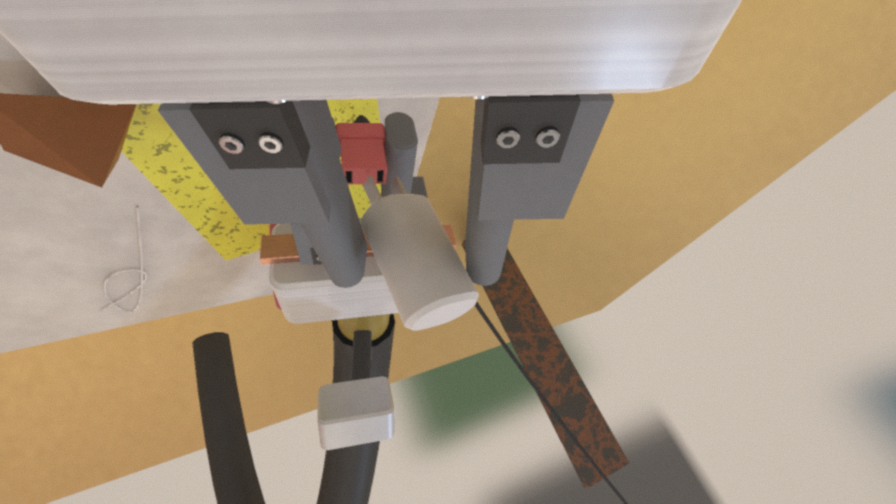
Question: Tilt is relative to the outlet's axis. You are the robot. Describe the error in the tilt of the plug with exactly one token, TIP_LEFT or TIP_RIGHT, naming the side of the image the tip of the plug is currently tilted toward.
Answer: TIP_LEFT

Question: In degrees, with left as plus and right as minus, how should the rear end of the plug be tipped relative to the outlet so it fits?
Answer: +14.6°

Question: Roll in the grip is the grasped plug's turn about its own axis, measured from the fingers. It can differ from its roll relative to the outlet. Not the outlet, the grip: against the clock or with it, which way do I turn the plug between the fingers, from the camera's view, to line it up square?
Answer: against

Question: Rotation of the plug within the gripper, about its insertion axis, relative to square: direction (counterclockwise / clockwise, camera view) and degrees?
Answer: clockwise, 33.2°

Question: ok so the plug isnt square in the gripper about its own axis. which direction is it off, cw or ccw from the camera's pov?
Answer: cw

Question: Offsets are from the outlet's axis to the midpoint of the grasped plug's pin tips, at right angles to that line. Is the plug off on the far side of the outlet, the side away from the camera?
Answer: Yes

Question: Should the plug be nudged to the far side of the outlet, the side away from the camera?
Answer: No

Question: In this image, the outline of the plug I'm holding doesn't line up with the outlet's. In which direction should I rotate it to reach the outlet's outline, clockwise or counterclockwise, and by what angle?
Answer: Counterclockwise, 21.5°.

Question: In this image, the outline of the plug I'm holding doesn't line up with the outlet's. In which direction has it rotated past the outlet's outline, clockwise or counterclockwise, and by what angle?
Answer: Clockwise, 21.5°.

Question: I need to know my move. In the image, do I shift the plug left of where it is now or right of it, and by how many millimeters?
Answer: Left of it, 6.3 mm

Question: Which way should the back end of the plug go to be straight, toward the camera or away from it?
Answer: Toward the camera, by 2.5°.

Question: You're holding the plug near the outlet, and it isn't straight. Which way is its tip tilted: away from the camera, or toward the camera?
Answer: toward
